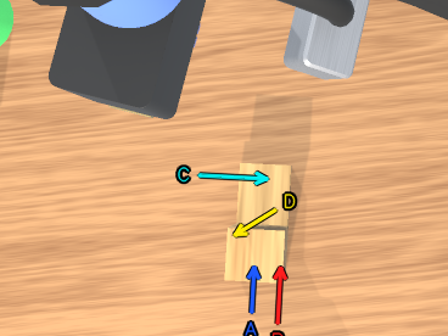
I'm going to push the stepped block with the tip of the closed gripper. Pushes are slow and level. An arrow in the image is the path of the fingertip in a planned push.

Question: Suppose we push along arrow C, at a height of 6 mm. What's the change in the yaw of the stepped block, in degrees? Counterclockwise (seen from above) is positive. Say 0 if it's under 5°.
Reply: -30
